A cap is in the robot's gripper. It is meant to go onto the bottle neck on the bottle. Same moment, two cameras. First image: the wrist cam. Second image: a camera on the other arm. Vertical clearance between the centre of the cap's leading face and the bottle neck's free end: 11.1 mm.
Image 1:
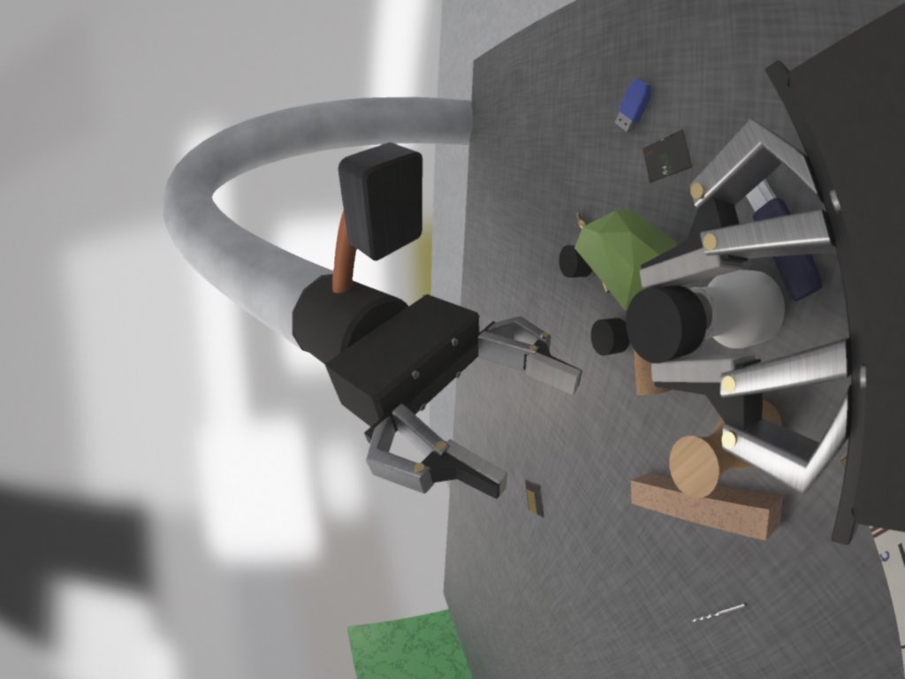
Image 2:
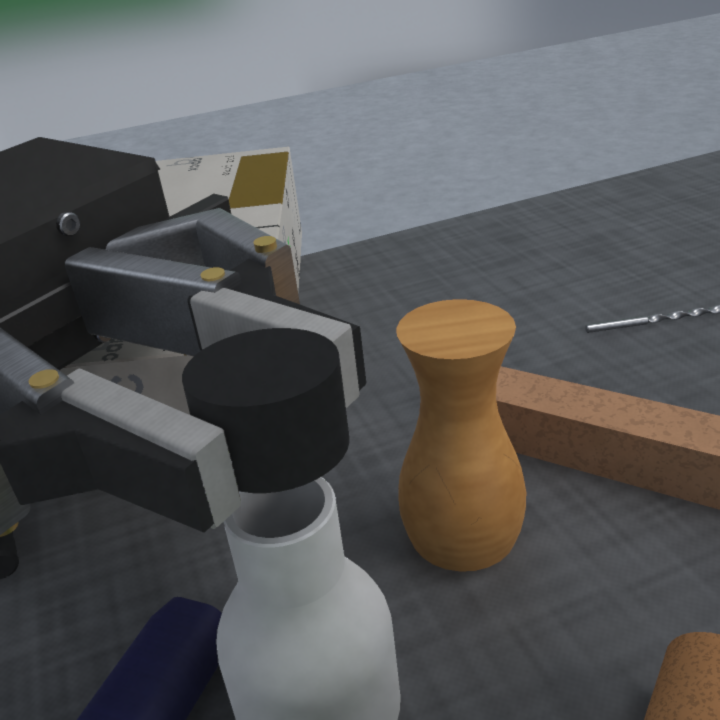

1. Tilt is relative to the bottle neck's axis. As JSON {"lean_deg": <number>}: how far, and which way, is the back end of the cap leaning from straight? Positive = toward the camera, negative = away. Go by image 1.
{"lean_deg": 2}
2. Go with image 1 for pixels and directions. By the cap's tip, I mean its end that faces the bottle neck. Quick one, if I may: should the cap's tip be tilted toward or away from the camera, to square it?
Toward
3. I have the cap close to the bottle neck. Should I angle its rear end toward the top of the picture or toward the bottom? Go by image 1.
Top
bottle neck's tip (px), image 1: (695, 313)
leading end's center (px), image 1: (679, 320)
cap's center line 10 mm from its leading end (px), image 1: (662, 324)
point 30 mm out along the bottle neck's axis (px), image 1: (643, 319)
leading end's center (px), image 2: (276, 447)
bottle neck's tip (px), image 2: (278, 504)
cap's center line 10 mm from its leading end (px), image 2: (266, 395)
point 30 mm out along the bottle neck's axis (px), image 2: (248, 354)
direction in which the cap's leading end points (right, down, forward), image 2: [0.09, 0.87, 0.48]
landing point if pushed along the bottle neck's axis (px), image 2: (286, 497)
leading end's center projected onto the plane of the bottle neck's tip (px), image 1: (696, 318)
